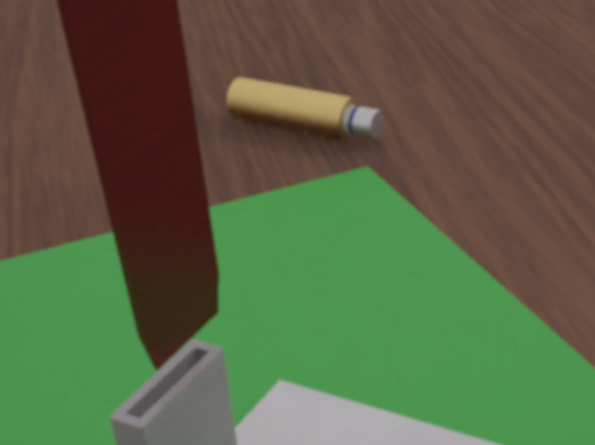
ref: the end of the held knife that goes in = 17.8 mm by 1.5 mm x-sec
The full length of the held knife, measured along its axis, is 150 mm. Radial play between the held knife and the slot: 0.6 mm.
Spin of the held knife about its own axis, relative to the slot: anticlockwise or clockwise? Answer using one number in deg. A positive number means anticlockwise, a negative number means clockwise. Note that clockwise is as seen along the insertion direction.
-6

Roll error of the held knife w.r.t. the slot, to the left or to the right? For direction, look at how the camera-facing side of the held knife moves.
Left

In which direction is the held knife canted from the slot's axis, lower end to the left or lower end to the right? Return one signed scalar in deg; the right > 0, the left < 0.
1

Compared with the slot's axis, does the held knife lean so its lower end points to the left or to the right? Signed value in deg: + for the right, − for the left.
1

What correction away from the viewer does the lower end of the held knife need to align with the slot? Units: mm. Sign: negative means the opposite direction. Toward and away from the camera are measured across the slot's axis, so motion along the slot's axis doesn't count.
-5.0

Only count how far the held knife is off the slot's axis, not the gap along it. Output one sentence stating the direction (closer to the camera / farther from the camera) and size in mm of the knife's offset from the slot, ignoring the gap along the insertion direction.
The knife is 5.0 mm farther from the camera.

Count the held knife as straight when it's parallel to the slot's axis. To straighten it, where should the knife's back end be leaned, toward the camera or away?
It should be leaned away from the camera.

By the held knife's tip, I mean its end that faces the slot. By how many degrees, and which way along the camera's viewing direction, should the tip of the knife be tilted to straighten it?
10° toward the camera

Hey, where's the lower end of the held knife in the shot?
(186, 340)

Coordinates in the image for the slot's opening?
(168, 381)

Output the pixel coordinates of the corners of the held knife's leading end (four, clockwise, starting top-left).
(154, 368), (214, 311), (218, 312), (157, 370)

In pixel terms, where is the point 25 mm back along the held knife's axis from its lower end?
(162, 216)

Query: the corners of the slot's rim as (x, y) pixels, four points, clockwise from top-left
(124, 413), (195, 347), (209, 351), (139, 418)

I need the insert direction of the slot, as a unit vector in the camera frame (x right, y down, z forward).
[0.06, 0.78, 0.62]

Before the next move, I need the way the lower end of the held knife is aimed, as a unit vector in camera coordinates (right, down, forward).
[0.04, 0.66, 0.75]

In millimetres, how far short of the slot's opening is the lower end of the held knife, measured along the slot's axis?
3.7 mm

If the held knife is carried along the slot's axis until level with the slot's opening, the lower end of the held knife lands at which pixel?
(190, 359)

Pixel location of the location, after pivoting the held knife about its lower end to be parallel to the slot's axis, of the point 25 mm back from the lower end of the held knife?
(163, 199)

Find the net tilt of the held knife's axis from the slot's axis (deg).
11
